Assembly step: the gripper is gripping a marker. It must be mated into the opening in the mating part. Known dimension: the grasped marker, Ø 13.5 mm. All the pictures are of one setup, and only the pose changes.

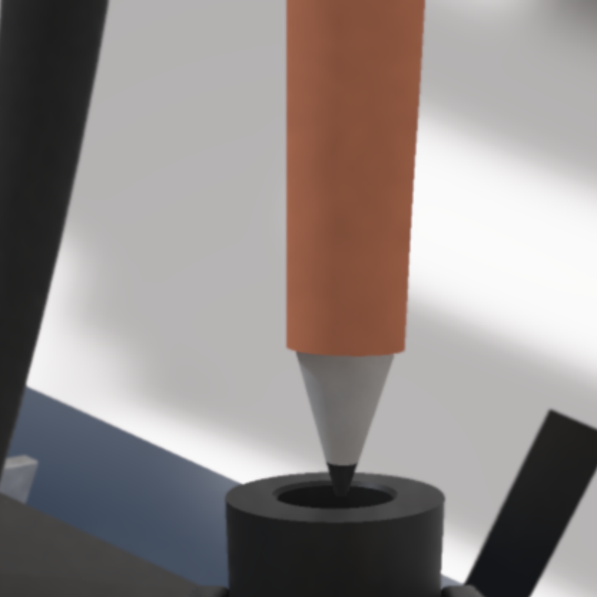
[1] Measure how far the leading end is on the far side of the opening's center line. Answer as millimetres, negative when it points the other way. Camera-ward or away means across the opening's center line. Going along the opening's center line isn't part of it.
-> -2.0

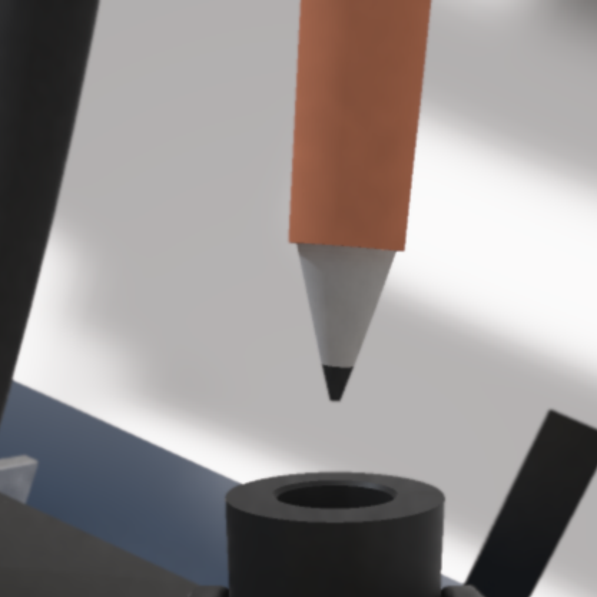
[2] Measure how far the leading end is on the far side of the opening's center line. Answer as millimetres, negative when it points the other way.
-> +1.6

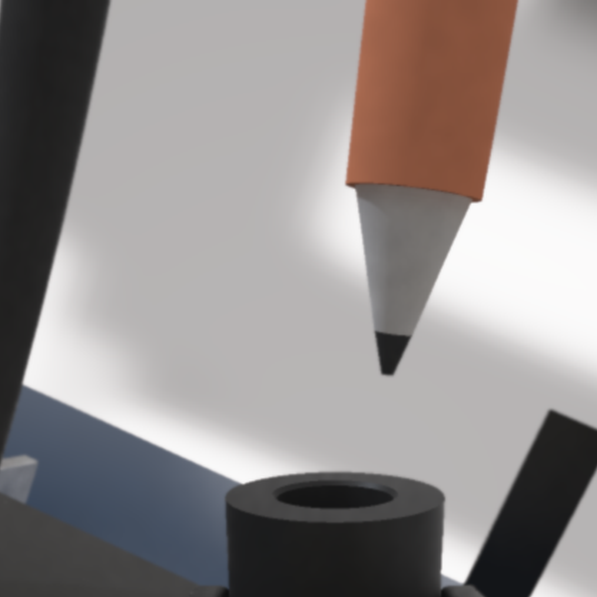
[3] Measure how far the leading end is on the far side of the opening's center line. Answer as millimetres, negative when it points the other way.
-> -9.4

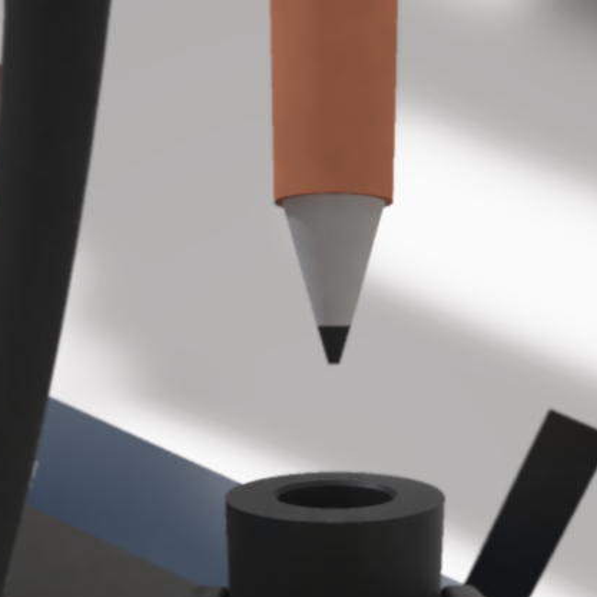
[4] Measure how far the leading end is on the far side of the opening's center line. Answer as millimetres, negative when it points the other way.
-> -0.3

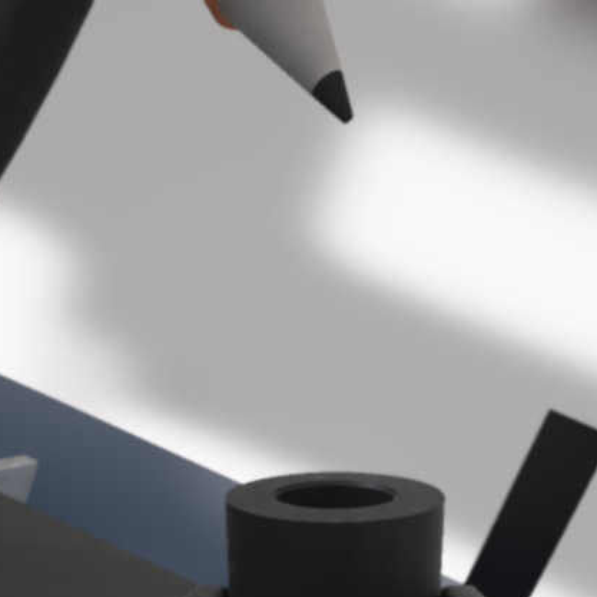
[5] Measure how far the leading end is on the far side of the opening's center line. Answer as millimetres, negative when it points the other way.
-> +0.8

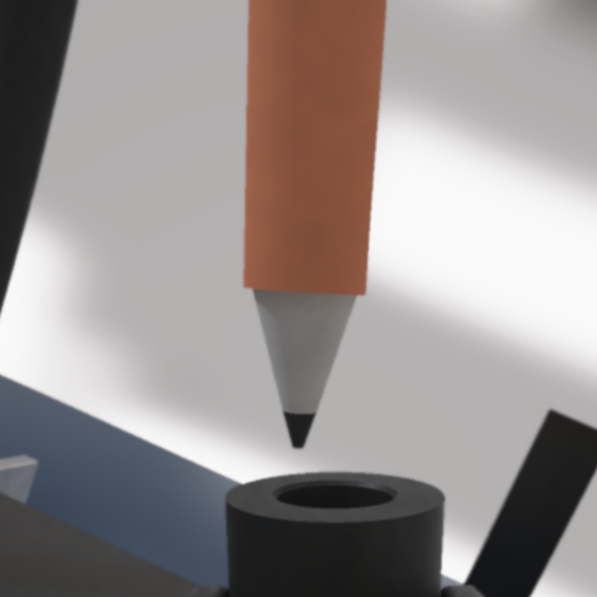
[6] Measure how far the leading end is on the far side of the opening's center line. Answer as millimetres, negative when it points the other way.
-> -3.0

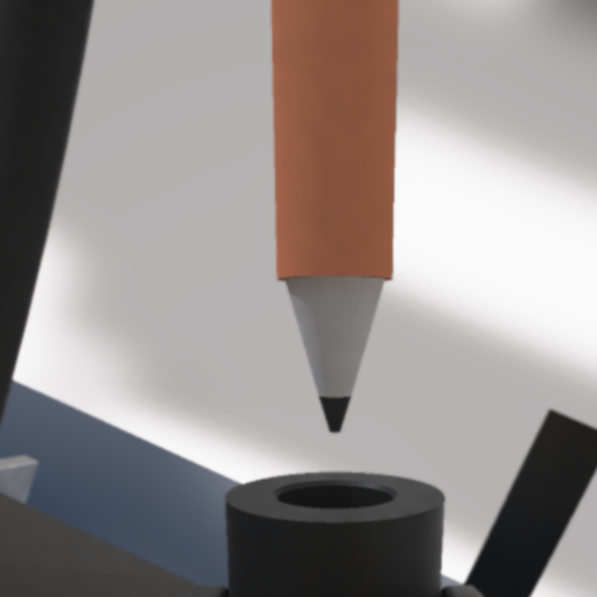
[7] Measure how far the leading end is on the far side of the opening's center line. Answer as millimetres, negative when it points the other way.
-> 0.0

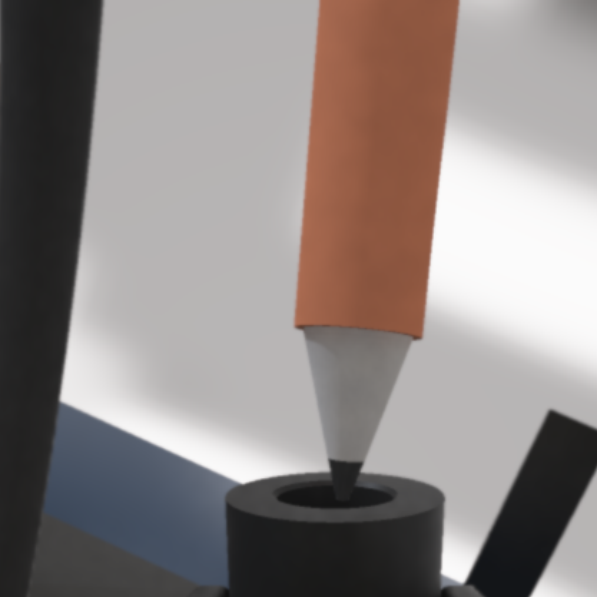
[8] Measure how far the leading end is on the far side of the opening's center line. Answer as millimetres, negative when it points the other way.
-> -11.3
